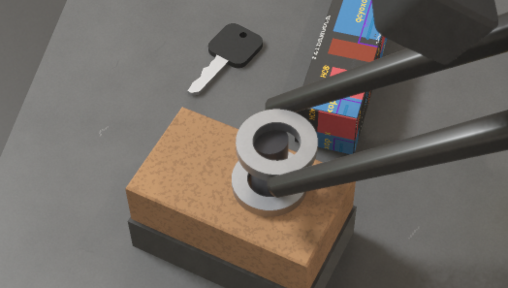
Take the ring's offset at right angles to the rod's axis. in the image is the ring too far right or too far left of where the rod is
too far right

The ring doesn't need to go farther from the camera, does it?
Yes, it does.

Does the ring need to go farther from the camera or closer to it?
Farther from the camera, by 5.2 mm.
